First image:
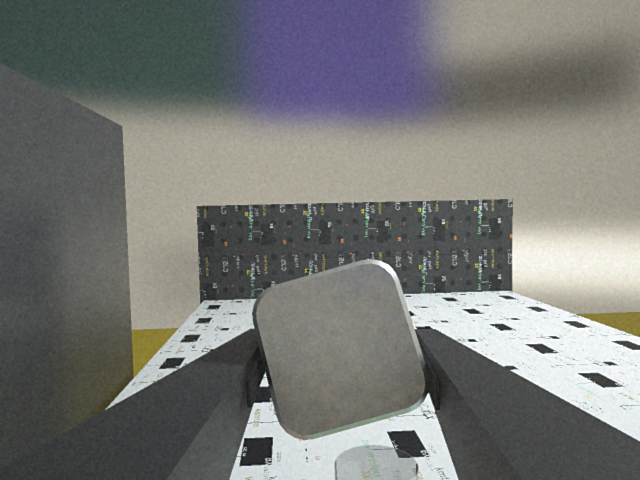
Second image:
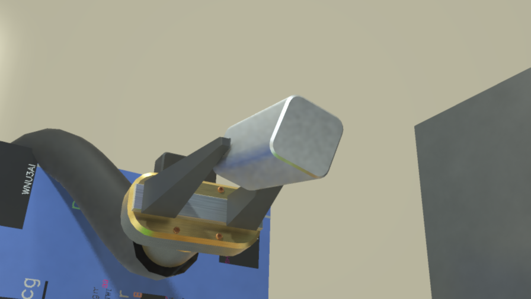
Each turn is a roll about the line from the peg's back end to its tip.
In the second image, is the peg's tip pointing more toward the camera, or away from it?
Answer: toward

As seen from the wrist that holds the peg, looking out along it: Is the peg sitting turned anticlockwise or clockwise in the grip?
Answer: anticlockwise
